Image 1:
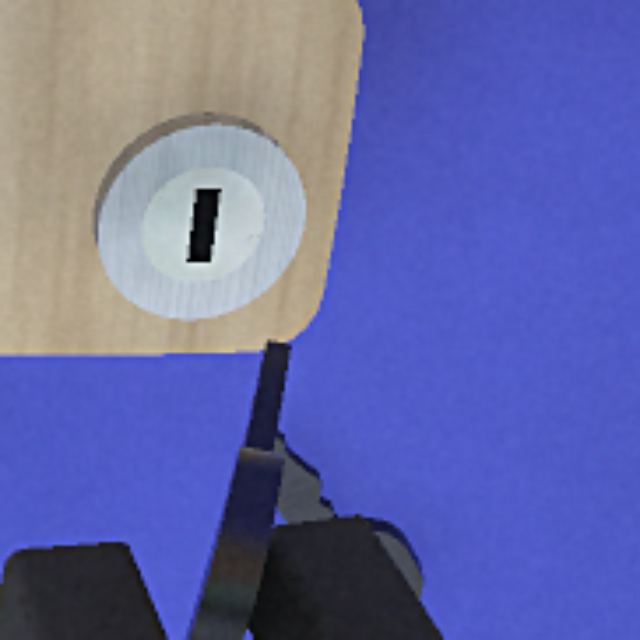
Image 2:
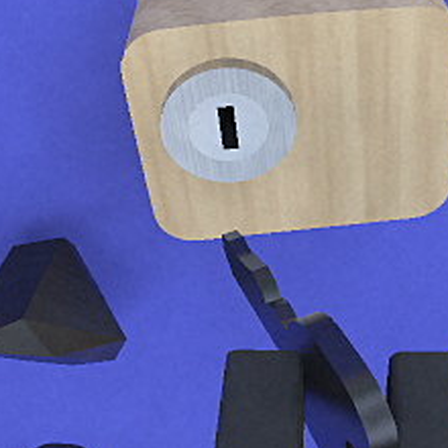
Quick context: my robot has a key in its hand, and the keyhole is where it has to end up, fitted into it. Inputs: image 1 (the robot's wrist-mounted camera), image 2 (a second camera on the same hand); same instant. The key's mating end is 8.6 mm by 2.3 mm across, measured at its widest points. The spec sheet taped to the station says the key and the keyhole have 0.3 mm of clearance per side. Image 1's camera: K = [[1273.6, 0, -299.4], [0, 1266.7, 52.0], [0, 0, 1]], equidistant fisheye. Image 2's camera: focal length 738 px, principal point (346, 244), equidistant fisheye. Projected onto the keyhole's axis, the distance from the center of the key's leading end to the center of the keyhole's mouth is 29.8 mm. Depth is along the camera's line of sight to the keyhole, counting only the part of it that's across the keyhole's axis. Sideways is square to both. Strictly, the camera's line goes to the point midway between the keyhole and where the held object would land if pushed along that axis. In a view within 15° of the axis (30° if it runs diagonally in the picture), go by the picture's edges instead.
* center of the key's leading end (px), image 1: (272, 365)
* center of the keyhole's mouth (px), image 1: (203, 225)
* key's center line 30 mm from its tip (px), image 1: (229, 570)
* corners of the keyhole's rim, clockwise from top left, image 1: (195, 188), (220, 188), (211, 261), (186, 262)
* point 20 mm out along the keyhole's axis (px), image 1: (247, 314)
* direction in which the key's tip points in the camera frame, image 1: [0.47, -0.30, 0.83]
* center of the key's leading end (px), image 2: (229, 239)
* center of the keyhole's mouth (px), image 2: (228, 128)
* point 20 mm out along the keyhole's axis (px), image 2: (228, 197)
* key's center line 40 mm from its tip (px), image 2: (360, 442)
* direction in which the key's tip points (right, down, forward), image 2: [-0.47, -0.59, 0.65]
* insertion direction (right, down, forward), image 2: [-0.13, -0.67, 0.73]
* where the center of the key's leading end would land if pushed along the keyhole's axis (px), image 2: (228, 128)
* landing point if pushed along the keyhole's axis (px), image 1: (203, 224)

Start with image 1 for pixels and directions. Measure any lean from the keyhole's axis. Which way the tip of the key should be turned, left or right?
It should be turned to the left.

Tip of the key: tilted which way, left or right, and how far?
17.9° to the right

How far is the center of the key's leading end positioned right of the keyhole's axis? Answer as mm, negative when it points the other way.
0.1

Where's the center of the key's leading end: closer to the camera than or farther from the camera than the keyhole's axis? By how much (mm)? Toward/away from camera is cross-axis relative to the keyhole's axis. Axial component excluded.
closer, 0.1 mm

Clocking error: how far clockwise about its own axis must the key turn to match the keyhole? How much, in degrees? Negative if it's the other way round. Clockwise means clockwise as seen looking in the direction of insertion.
-2.2
